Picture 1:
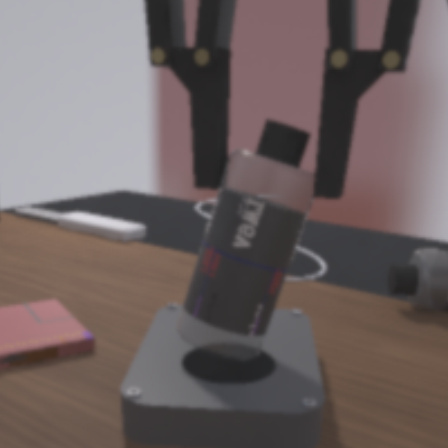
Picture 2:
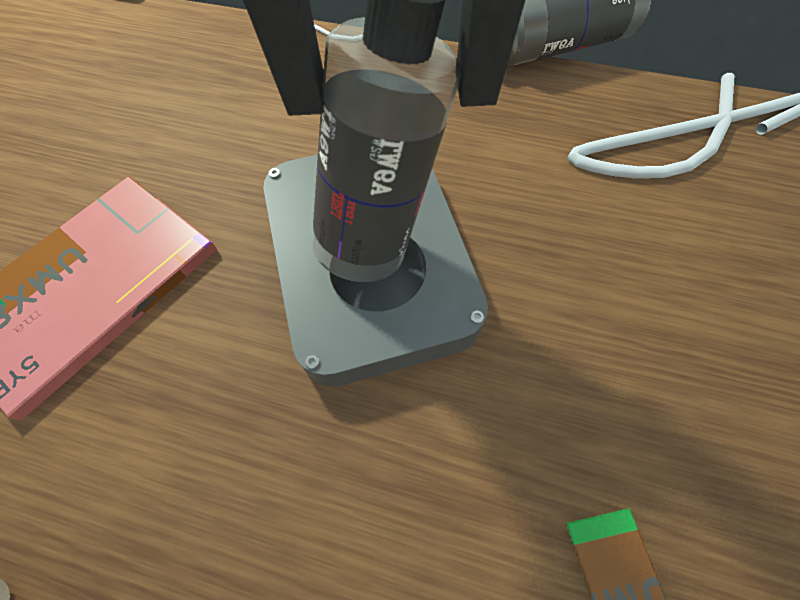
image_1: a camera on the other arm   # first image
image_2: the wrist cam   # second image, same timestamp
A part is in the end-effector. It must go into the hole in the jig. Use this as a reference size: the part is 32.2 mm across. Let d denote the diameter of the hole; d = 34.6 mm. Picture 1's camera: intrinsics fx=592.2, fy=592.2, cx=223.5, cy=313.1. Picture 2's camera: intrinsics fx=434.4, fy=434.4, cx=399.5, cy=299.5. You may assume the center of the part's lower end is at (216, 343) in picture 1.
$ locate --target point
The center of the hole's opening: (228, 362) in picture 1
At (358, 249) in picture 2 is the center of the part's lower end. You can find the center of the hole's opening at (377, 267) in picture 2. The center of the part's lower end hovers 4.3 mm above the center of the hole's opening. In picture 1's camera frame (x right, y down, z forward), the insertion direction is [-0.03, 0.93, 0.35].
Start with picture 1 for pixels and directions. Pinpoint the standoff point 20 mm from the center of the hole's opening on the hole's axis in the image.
(230, 310)
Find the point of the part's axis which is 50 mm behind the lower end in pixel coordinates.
(259, 214)
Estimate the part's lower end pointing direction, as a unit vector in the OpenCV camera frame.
[-0.31, 0.92, 0.25]
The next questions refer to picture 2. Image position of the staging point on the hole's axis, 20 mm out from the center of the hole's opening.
(373, 235)
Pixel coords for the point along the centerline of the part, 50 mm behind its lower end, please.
(382, 120)
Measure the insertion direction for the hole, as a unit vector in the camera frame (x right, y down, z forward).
[0.03, 0.44, 0.90]
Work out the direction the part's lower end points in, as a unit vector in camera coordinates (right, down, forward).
[-0.21, 0.59, 0.78]
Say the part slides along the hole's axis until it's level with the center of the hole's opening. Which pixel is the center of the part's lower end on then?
(359, 256)
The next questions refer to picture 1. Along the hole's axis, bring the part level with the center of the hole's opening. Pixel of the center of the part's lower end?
(216, 354)
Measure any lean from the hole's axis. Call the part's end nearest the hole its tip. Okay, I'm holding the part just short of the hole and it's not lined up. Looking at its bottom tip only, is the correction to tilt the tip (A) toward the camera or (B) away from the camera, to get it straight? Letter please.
B
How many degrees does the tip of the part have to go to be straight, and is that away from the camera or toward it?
6°, away from the camera
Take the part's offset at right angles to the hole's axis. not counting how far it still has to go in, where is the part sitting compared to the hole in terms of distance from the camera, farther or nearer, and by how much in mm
farther, 7 mm
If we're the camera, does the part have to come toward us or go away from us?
toward us
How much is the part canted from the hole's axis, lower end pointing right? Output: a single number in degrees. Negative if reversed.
-16
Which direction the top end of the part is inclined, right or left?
It is inclined to the right.
